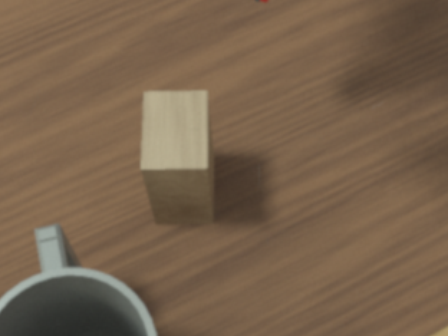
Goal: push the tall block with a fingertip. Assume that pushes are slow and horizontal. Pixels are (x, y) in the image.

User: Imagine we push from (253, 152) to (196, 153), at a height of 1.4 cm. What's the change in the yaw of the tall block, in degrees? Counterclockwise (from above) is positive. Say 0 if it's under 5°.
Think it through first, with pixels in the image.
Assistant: In the image, it goes mostly left.
The center of mass is at (180, 160). Projected to the push's height, it's at (183, 178).
The push's line passes above the center of mass.
Pushing left, above the center of mass, turns it counterclockwise.
Answer: 31
